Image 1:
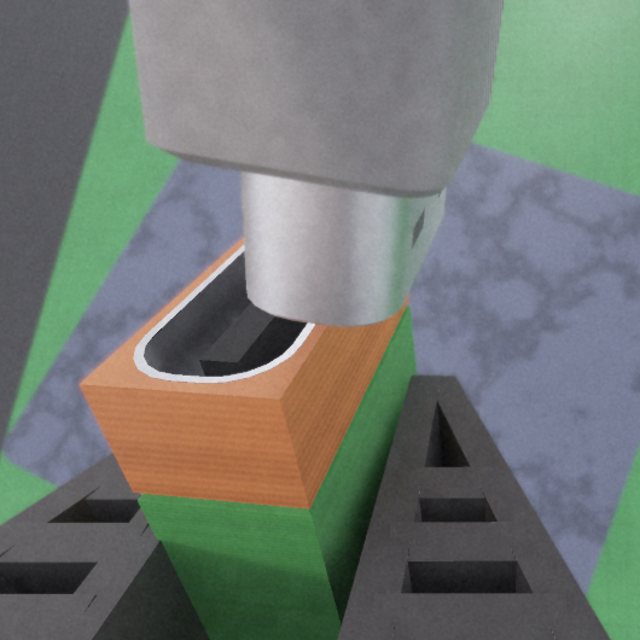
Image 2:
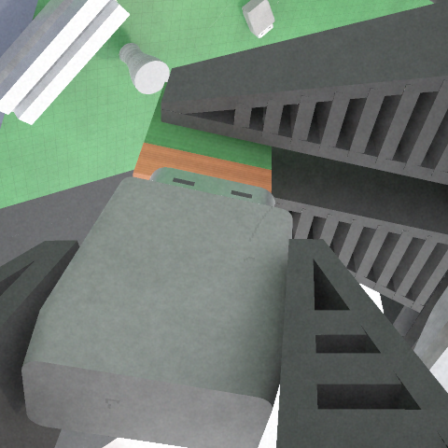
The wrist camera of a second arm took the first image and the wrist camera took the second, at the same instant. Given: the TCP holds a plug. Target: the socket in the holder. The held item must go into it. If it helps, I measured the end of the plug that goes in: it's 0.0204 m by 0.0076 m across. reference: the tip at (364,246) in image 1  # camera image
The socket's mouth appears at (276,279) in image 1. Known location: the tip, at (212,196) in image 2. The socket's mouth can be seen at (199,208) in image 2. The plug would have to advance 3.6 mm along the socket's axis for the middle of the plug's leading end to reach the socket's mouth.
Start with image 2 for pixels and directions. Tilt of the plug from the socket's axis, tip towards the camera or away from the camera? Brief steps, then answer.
If it were straight, the plug would be seen about 44° from end-on
It's seen about 35° from end-on
Its back end leans 44 - 35 = 9° towards the camera, so its tip points away from the camera
Answer: away
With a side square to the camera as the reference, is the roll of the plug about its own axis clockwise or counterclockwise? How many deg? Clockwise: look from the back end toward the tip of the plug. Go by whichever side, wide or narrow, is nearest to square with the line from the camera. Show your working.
Across its tip, its midline runs from (150,182) to (273,209)
Square to the camera, that would run from (151,178) to (272,213)
So it's rolled about 5° counterclockwise
Answer: 5° counterclockwise
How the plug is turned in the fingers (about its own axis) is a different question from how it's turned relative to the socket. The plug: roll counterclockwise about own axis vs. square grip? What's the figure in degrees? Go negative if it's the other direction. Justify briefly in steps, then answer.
Across its tip, its midline runs from (150,182) to (273,209)
Square in the fingers, that would run from (151,196) to (274,195)
So it's rolled about 15° clockwise
Answer: -15
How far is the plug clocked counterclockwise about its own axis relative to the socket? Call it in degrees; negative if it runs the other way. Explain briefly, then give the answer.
Across its tip, its midline runs from (150,182) to (273,209)
Matched to the socket, that would run from (150,179) to (272,211)
So it's rolled about 3° counterclockwise
Answer: 3
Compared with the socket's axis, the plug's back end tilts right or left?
left
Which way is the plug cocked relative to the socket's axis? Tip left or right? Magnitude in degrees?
5° right
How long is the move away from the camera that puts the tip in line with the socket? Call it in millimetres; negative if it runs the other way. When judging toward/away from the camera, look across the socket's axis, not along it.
6.9
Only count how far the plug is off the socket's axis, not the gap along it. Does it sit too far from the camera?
No.
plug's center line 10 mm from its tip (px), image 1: (373,70)
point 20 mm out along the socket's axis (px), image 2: (182,304)
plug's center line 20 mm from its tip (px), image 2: (187,282)
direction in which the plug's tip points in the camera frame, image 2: [0.02, -0.55, 0.84]
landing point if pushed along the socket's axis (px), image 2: (215,181)
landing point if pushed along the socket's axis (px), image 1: (371,296)
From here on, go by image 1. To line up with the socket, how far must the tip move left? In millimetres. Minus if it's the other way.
5.7
